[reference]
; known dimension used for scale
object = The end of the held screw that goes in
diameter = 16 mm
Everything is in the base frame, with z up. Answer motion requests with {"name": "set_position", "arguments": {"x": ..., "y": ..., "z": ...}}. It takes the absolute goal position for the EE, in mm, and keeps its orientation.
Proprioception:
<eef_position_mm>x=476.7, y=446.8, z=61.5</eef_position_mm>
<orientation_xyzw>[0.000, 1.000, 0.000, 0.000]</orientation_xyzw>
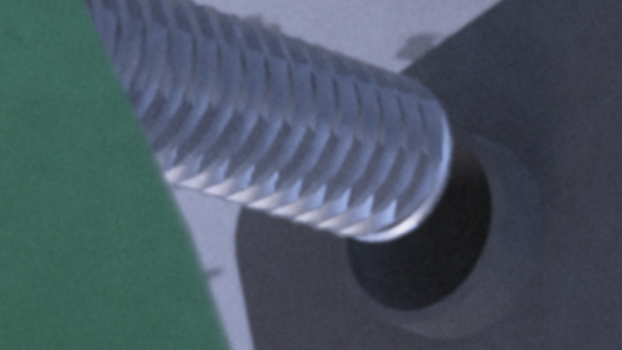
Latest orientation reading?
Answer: [0.000, 1.000, 0.000, 0.000]
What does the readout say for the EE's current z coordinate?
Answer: 61.5 mm
